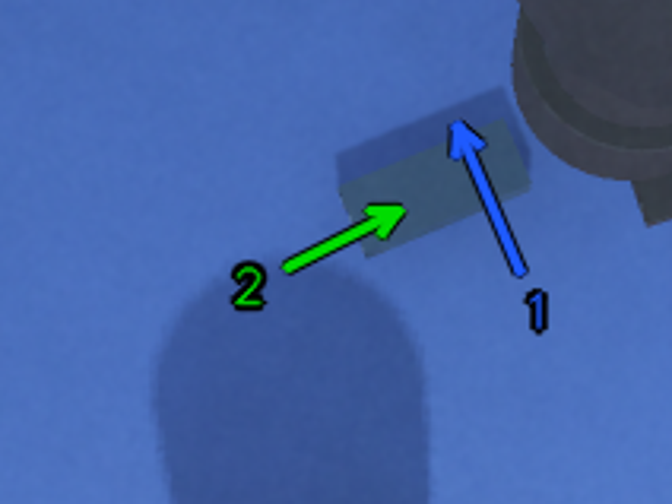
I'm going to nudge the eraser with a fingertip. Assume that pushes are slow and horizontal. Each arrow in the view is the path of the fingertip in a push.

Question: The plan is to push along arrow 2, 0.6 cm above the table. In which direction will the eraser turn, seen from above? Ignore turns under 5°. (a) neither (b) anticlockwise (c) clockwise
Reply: a
